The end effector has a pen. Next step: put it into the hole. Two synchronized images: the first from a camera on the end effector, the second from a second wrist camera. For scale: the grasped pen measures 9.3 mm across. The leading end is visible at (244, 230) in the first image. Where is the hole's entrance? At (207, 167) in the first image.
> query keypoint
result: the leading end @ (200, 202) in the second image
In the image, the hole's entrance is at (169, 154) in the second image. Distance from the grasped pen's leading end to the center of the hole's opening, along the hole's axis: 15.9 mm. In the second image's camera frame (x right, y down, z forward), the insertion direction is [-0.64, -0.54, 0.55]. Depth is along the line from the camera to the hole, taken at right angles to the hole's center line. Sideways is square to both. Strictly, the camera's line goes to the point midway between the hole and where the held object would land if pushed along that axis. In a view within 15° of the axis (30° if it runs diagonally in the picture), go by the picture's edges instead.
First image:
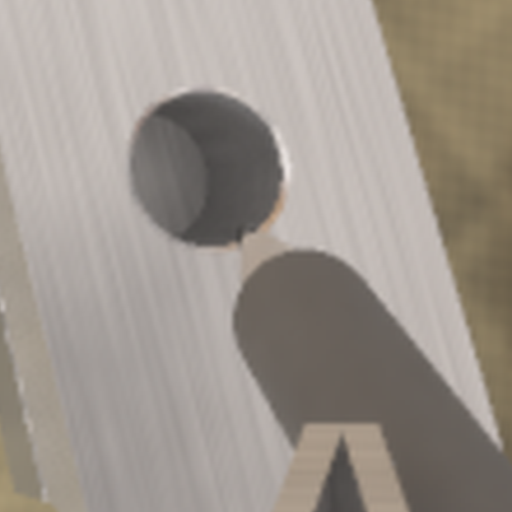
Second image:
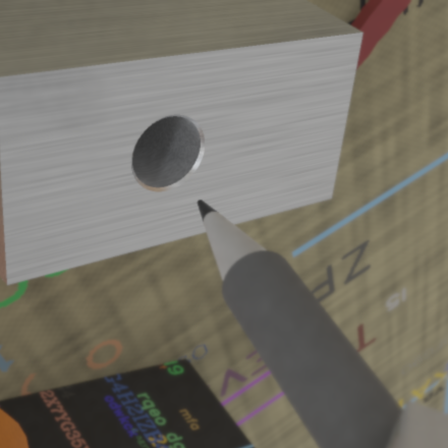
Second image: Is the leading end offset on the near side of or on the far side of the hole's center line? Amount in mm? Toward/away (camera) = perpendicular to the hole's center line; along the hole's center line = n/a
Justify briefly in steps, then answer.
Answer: Leading end at (200, 202), hole at (169, 154)
Gap along the axis ≈ 15.9 mm
Pushed straight in, it lands at (142, 152)
Its miss has a component of 20.9 px to the near side
Scale that way ≈ 5.04 px/mm
Offset = 20.9 / 5.04 = 4.1 mm
So: 4.1 mm to the near side
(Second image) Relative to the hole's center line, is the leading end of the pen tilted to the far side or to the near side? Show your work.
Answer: Leading end at (200, 202)
30 mm back along its center line: (282, 318)
If it were straight, that would be at (333, 317)
The difference has a component of 30.8 px to the near side
At about 4.7 px/mm, that's 30.8 / 4.7 = 6.6 mm
Its back end leans asin(6.6 / 30) = 13° that way, so its leading end points to the far side
So: far side
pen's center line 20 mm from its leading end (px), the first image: (300, 313)
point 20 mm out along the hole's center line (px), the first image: (251, 160)
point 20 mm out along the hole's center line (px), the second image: (242, 215)
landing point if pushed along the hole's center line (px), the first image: (209, 230)
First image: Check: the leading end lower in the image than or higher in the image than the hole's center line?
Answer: lower
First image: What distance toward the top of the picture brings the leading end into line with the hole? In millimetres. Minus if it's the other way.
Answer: +4.8
